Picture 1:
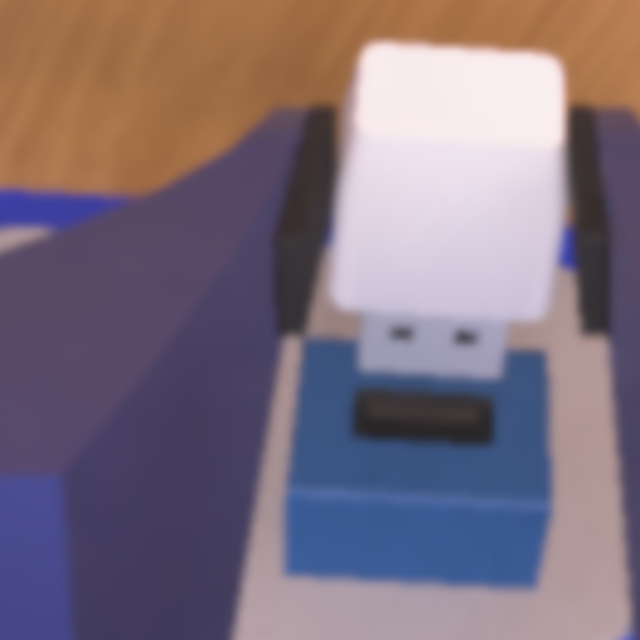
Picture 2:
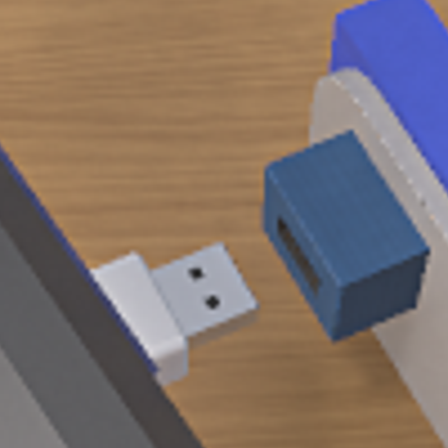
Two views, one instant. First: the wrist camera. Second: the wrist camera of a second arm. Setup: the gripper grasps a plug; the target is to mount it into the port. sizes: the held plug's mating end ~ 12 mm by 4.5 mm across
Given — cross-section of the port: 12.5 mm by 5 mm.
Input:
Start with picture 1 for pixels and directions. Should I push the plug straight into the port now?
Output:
Yes. It's lined up and straight, so guide it straight in.
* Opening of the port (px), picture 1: (422, 416)
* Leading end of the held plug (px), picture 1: (429, 352)
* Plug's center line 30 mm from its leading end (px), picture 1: (458, 112)
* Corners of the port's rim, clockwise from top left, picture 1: (354, 386), (493, 395), (493, 447), (350, 438)
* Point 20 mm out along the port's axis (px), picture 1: (438, 277)
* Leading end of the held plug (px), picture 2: (240, 281)
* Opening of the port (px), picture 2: (298, 255)
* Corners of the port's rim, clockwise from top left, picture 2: (279, 213), (320, 279), (317, 298), (277, 233)
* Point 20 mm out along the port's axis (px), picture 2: (172, 309)
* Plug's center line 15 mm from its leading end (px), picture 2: (144, 321)
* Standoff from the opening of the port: 9.3 mm
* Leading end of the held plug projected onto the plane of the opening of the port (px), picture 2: (298, 256)
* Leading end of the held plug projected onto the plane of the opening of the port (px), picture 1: (422, 414)
